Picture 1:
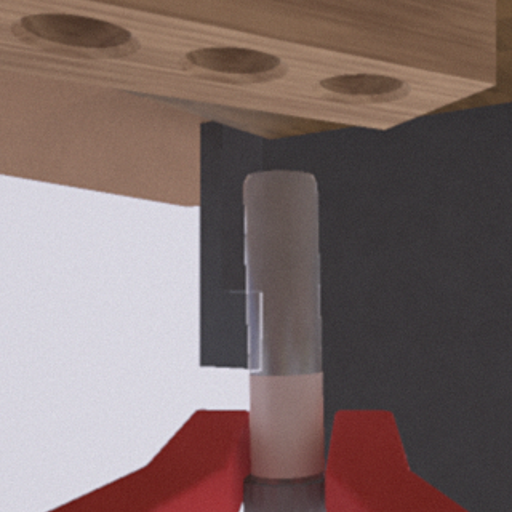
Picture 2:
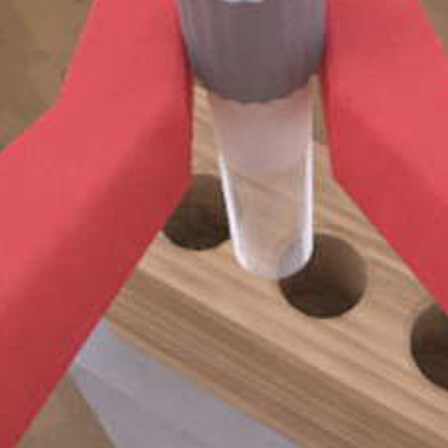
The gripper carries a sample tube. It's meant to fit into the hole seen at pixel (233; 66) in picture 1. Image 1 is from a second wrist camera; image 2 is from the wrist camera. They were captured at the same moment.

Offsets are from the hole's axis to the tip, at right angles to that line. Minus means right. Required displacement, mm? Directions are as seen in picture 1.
6.5 mm
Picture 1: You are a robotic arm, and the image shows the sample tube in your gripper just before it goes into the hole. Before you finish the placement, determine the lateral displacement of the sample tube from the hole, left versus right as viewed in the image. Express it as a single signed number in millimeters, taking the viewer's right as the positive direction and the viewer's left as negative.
+6.5 mm
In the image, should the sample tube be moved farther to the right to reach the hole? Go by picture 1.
No
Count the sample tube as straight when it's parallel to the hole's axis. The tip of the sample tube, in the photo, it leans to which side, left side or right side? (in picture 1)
left
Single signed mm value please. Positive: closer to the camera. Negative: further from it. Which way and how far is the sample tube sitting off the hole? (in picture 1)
4.2
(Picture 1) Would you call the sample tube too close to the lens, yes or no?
Yes
